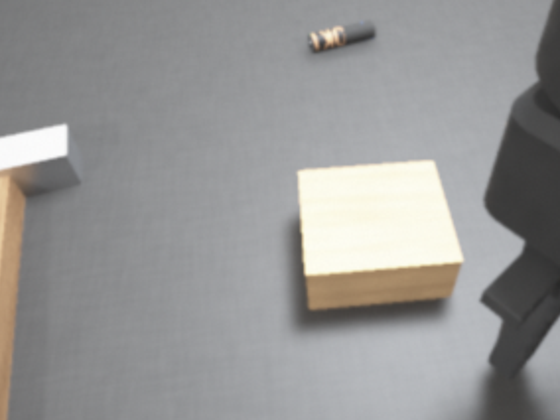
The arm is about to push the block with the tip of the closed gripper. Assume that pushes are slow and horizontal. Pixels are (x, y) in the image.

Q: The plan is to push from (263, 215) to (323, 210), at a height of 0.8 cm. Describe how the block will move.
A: It slides, and turns clockwise by about 20° (seen from above).
